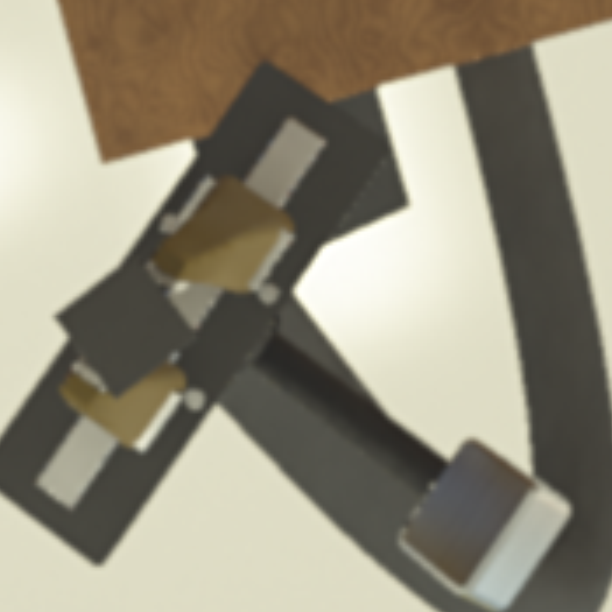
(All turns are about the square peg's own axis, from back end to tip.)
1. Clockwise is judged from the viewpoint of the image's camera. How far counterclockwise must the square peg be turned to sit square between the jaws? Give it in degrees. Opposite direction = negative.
17
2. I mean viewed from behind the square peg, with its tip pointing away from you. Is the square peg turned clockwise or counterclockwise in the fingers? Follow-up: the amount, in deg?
Counterclockwise, 17°
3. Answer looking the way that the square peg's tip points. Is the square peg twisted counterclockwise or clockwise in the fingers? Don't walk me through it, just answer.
Counterclockwise
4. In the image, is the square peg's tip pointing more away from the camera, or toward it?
Toward
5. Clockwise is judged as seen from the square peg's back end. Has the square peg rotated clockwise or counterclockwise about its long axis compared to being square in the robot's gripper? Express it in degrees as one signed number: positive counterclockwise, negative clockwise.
17
